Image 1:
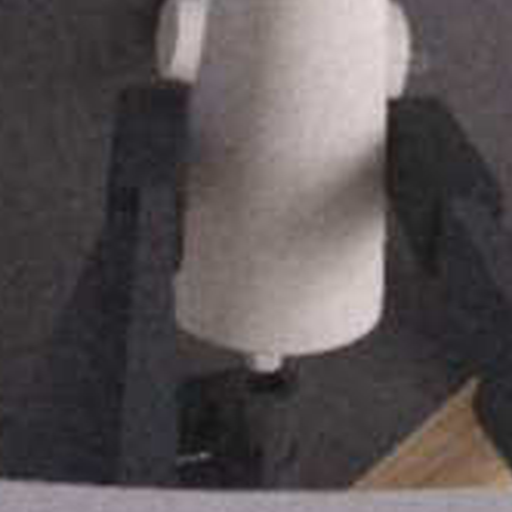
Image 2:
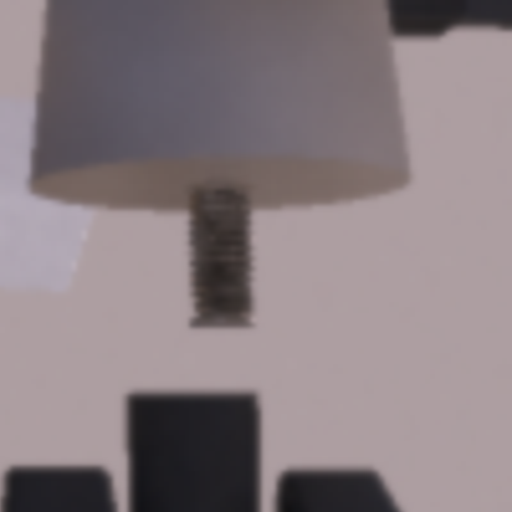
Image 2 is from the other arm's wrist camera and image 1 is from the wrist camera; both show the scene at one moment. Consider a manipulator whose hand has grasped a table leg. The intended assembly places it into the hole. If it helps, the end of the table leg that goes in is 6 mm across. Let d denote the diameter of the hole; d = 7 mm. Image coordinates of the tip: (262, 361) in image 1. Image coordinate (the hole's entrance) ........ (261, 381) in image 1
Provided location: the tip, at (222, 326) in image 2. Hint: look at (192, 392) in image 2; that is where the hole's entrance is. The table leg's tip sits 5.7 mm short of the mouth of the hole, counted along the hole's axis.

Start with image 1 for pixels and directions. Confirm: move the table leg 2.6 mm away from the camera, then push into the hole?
Yes. It's already straight, so go ahead.
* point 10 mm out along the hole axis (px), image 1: (267, 330)
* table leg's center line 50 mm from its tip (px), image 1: (292, 60)
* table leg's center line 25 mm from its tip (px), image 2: (216, 44)
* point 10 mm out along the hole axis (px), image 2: (191, 278)
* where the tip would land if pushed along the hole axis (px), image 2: (223, 392)
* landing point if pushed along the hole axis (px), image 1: (259, 390)
